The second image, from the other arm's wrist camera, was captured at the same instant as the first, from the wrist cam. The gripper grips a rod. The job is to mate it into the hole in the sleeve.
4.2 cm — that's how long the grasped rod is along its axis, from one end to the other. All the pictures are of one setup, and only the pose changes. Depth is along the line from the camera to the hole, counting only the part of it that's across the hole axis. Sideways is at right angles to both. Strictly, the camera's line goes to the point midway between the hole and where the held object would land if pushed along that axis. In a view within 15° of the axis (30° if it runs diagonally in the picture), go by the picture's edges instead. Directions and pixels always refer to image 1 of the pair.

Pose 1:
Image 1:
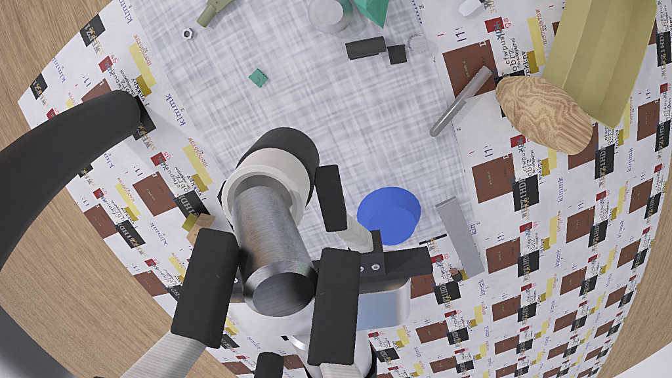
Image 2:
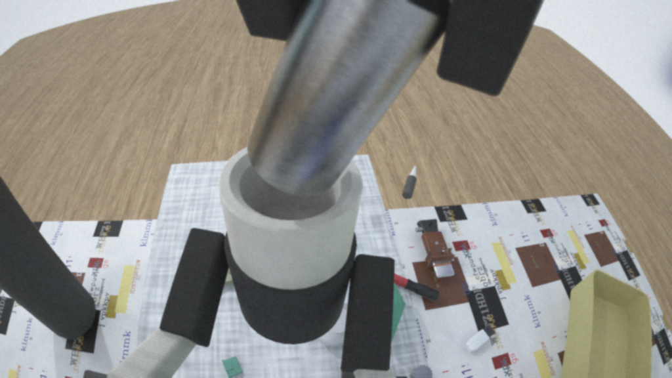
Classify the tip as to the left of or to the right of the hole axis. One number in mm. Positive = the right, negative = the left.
-0.2

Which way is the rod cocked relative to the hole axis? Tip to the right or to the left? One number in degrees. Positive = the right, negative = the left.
-21
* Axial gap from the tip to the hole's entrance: 3.4 mm

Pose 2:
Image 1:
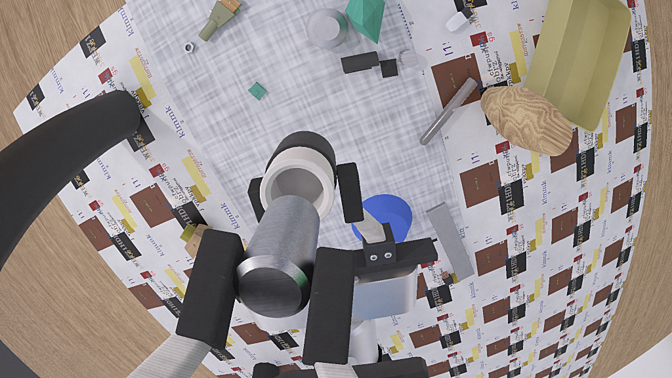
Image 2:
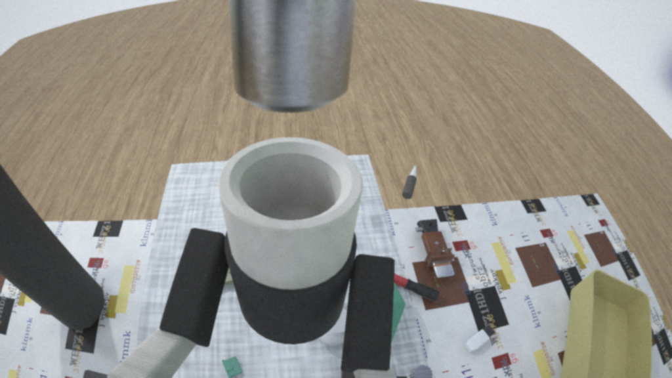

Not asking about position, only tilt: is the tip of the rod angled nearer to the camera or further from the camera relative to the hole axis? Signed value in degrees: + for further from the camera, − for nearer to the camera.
0

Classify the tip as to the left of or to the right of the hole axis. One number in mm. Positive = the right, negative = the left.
0.4

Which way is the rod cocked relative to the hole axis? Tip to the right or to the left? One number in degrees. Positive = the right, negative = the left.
2
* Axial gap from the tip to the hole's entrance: 19.3 mm

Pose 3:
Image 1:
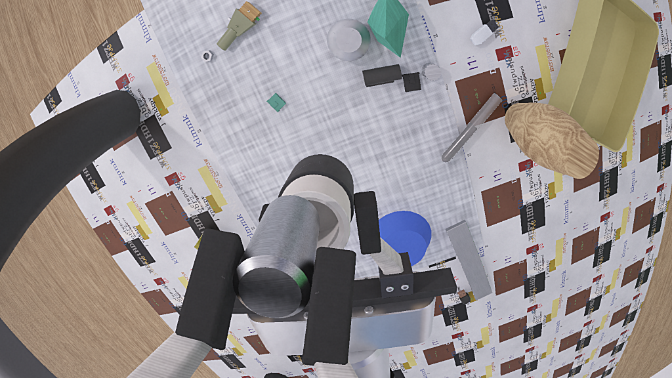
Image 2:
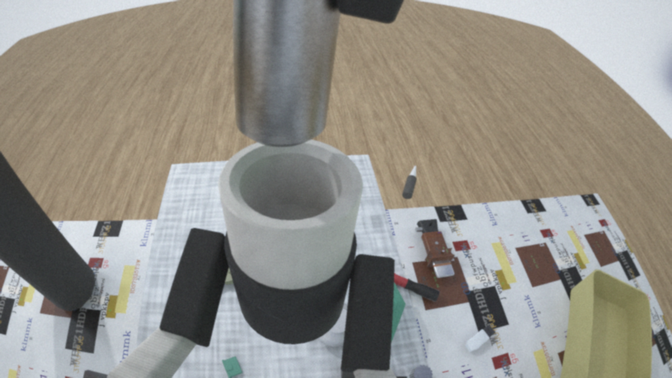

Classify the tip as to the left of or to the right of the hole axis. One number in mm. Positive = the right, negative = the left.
-7.0

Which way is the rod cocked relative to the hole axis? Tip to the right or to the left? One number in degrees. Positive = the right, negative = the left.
-2
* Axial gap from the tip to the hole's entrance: 6.7 mm

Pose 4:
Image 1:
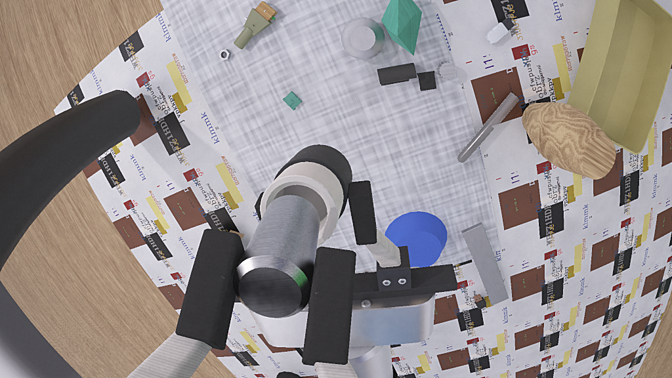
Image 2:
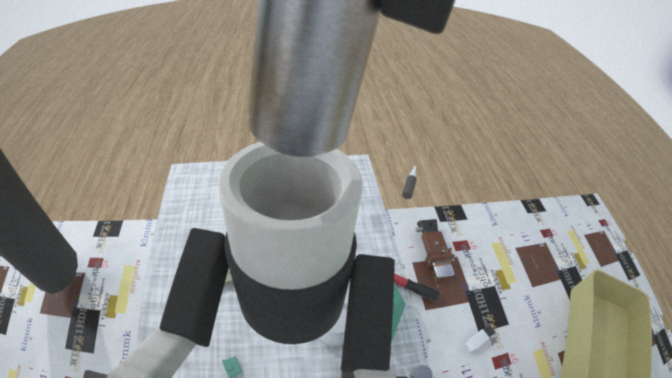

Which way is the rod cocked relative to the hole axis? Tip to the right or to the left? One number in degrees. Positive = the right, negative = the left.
-6
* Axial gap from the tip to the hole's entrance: 9.5 mm

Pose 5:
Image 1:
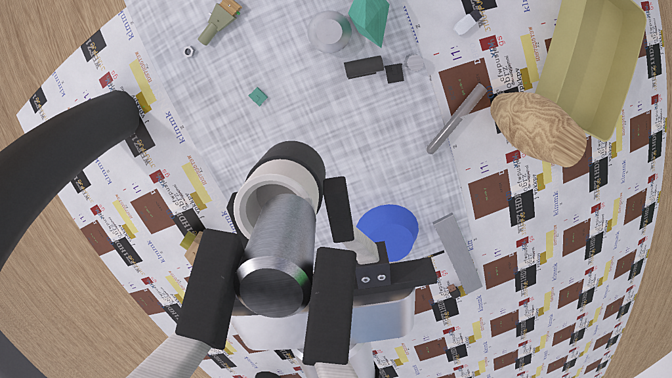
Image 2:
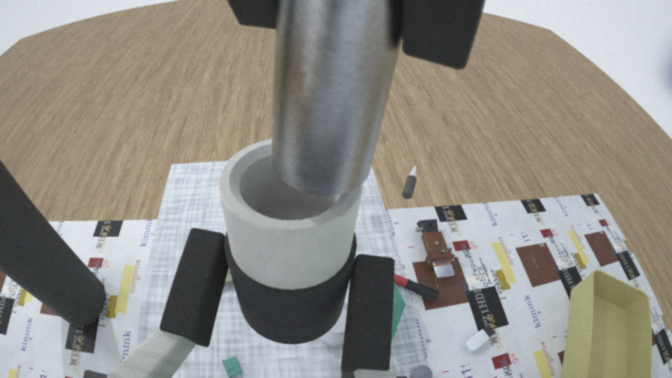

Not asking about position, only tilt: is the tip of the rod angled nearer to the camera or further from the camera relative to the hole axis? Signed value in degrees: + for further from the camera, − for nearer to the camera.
0

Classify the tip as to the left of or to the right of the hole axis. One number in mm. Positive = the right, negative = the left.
5.4

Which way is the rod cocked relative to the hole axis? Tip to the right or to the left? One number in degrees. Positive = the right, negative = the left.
-3
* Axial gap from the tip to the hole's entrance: 3.2 mm
